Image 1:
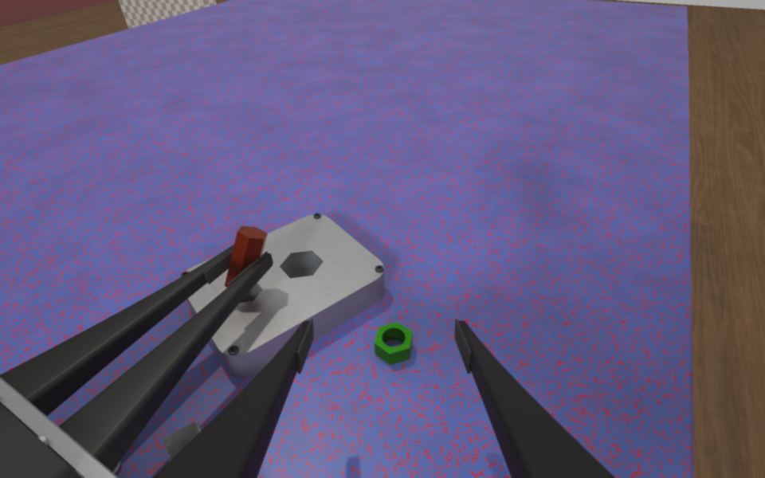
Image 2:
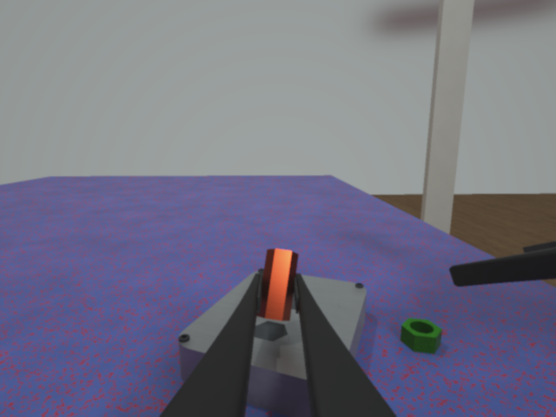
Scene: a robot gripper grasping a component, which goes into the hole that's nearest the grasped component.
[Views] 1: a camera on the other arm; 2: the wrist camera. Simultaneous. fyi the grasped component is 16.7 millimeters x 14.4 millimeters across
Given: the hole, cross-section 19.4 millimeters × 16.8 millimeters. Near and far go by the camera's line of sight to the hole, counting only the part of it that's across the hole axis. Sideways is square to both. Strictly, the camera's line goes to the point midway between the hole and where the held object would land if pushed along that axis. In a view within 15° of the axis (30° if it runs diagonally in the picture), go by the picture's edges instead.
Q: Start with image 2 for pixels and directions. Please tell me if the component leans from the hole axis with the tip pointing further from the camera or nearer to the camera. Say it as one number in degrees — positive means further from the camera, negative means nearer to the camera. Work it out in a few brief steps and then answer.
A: If it were straight, the component would be seen about 60° from end-on
It's seen about 87° from end-on
Its top leans 87 - 60 = 27° further from the camera, so its tip points nearer to the camera
Answer: -27
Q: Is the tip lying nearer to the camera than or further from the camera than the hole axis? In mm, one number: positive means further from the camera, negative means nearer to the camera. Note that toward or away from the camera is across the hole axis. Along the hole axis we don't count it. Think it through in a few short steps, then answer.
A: Image 2: tip at [273, 318], hole at [270, 330]
Image 1: tip at [239, 286], hole at [245, 291]
Let g be the gap along the axis, d the offset away from image 2's camera, and s the offset to the right in image 2
s ≈ 1.6 mm
In image 2 it looks 5.6 mm out along the axis: 0.85 g + 0.52 d = 5.6
In image 1 it looks -2.3 mm across the axis (right is positive): 0.82 d + 0.58 s = -2.3
Solving: g = 9.0 mm, d = -3.9 mm
Answer: -3.9
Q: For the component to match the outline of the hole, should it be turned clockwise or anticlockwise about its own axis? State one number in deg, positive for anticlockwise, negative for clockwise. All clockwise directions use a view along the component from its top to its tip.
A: -21
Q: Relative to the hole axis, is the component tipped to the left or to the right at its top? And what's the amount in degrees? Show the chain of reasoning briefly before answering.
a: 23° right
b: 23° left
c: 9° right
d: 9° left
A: Tip at [273, 318]
30 mm back along its center line: [281, 258]
If it were straight, that would be at [273, 261]
The difference has a component of 9.2 px to the right
At about 2.0 px/mm, that's 9.2 / 2.0 = 4.6 mm
Its top leans asin(4.6 / 30) = 9° that way, so its tip points to the left
Answer: c
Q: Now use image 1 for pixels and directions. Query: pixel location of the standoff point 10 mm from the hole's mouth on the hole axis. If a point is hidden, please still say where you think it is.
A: [241, 279]
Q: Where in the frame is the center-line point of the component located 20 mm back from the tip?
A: [247, 254]
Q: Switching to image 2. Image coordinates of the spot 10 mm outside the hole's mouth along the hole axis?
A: [270, 312]
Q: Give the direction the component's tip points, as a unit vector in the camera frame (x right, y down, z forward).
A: [-0.15, 0.96, -0.25]
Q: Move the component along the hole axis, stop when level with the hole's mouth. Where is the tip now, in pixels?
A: [273, 334]
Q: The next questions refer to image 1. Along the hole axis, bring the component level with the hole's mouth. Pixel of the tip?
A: [243, 297]
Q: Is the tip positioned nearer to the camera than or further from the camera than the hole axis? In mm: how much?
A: nearer, 3.6 mm
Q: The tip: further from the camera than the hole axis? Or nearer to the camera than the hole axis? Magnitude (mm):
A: nearer, 3.6 mm
